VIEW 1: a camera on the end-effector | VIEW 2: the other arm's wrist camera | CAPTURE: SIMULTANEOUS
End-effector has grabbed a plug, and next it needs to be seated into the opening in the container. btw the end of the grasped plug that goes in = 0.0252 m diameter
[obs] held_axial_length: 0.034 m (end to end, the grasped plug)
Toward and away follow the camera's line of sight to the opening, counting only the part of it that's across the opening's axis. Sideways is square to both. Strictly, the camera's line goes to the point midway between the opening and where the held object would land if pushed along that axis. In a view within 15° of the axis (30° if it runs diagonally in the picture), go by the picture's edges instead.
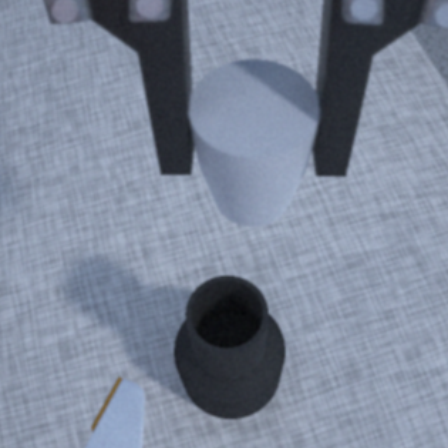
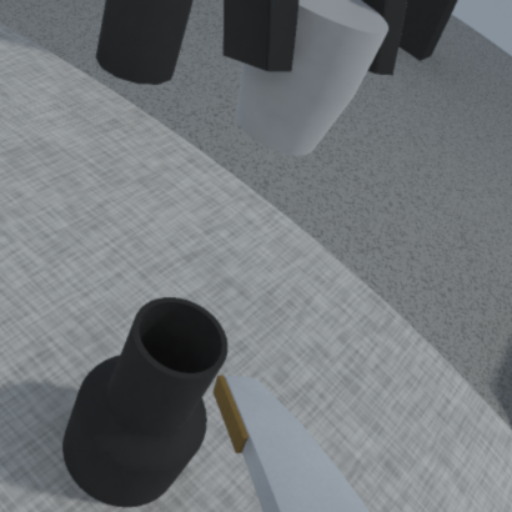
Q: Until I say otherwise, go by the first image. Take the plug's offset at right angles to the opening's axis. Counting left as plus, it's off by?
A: -8.0 mm
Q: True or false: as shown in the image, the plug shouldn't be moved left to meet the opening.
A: False
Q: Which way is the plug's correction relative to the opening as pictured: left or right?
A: Left
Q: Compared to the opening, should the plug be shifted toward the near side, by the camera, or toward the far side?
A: Toward the near side, 6.4 mm.
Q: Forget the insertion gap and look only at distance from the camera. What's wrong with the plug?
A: Too far from the camera.
